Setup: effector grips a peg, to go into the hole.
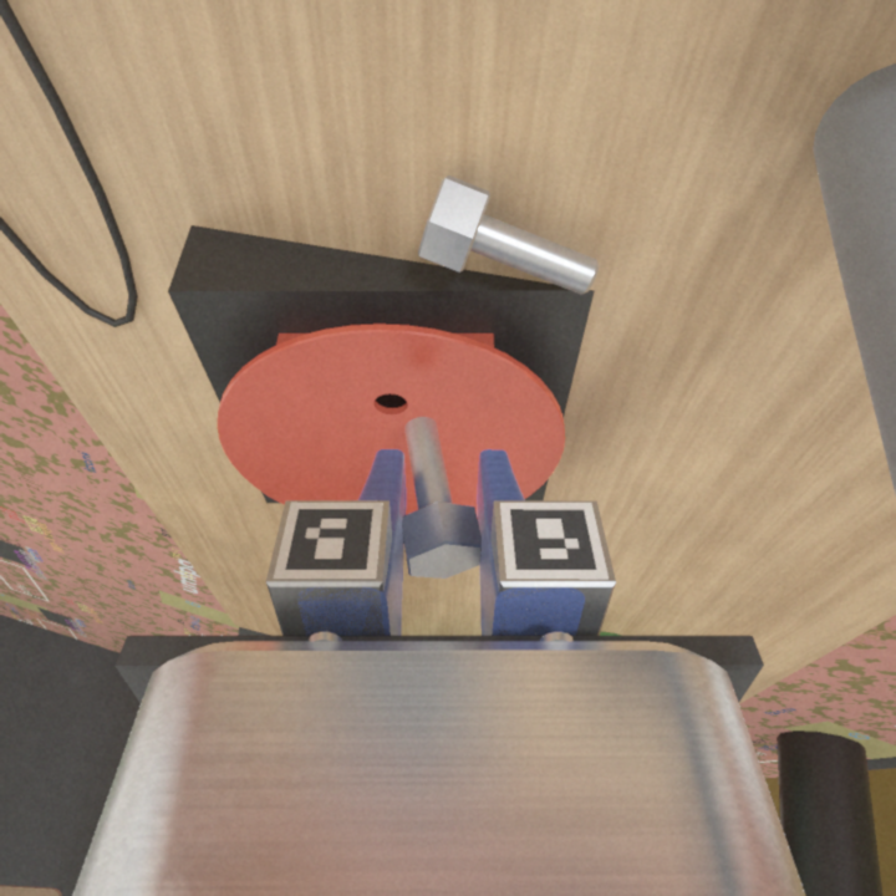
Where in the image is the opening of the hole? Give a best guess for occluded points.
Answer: (390, 404)
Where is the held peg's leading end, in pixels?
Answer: (420, 424)
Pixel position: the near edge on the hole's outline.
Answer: (391, 393)
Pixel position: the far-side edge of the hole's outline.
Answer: (390, 414)
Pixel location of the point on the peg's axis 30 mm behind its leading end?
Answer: (441, 537)
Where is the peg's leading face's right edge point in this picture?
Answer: (432, 422)
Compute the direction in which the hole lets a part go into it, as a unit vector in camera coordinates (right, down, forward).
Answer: [0.00, -0.82, 0.57]
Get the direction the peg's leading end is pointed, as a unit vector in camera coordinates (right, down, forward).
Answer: [-0.17, -0.81, 0.55]
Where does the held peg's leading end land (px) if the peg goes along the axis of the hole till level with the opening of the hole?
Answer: (421, 390)
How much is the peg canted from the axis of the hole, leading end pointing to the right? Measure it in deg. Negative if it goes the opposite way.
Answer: -10
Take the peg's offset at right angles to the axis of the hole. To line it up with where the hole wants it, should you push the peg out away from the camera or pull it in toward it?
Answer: Push out
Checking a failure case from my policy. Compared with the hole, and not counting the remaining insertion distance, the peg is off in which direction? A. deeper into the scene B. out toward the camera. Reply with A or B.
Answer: B
